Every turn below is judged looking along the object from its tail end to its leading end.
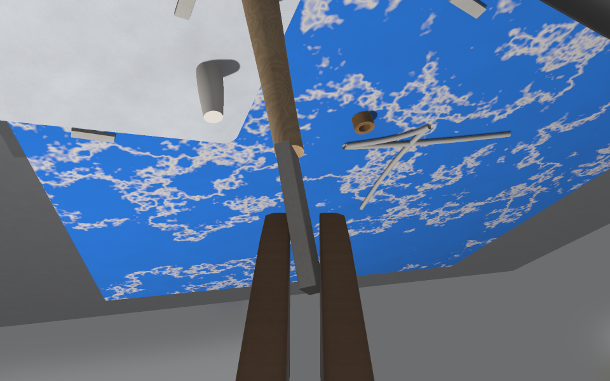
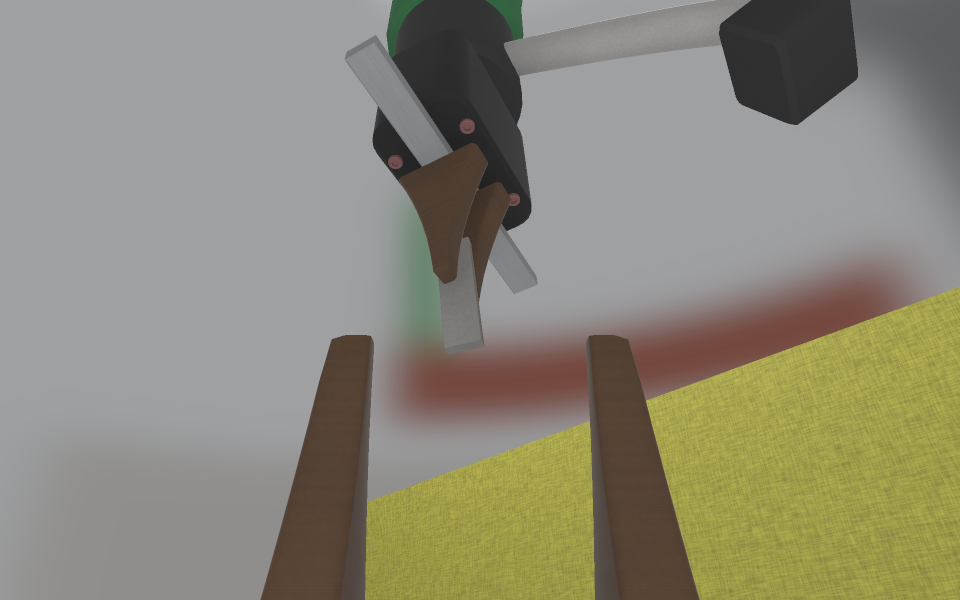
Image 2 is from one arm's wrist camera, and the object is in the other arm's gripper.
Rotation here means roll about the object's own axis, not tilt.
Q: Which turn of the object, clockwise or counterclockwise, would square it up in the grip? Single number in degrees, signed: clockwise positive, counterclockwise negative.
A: +14
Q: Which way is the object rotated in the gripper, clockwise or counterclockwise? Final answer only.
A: counterclockwise
